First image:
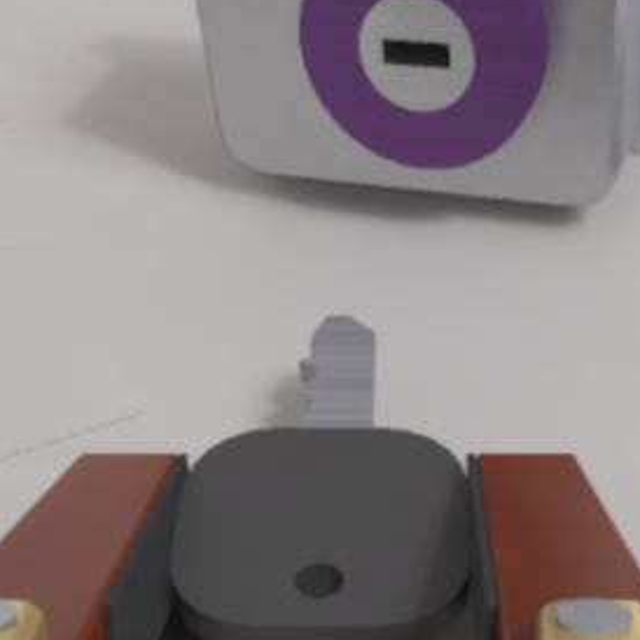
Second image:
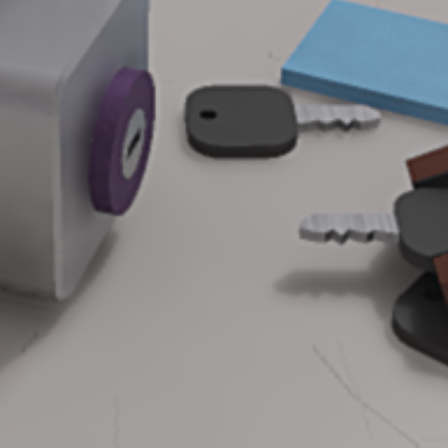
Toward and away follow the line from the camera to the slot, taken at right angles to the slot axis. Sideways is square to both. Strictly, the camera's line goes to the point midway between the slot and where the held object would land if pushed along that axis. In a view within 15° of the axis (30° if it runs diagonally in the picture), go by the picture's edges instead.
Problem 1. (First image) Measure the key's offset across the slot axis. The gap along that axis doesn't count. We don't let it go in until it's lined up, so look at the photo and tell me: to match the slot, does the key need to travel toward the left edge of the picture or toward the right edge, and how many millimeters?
Toward the left edge, 9.3 mm

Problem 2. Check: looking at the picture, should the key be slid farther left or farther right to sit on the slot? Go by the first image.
Farther left

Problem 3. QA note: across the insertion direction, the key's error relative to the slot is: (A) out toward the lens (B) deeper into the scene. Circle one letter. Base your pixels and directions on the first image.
B

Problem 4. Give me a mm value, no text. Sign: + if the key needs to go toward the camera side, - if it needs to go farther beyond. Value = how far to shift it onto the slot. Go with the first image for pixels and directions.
10.6

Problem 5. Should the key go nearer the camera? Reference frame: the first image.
Yes

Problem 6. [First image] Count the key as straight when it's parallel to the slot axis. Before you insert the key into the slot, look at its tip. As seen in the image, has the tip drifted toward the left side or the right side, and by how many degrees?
The left side, 15 degrees

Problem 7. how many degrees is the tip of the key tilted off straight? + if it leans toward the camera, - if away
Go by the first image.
-11°

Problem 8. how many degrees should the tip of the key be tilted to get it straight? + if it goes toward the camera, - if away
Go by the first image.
+11°

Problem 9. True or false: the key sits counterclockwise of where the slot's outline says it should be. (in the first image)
False.
